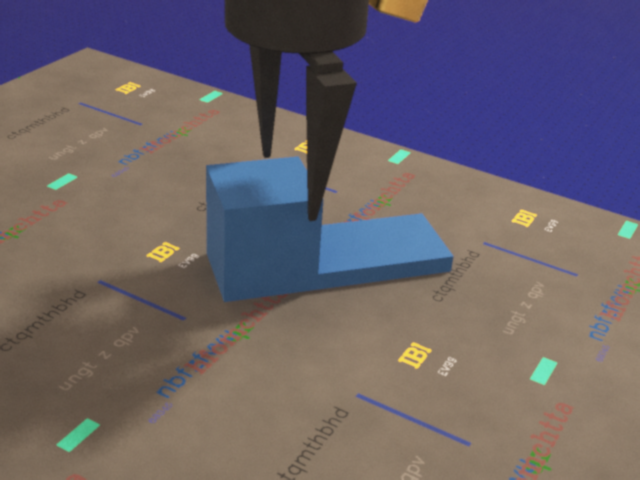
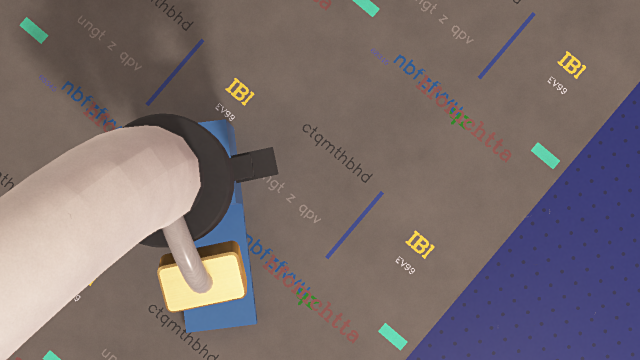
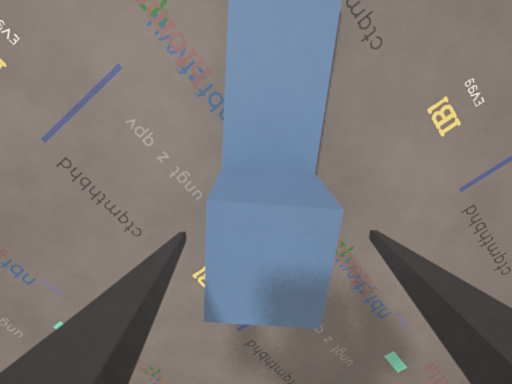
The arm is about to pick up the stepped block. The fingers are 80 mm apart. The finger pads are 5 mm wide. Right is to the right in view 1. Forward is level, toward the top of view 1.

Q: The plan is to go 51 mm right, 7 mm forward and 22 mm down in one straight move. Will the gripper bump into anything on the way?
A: No
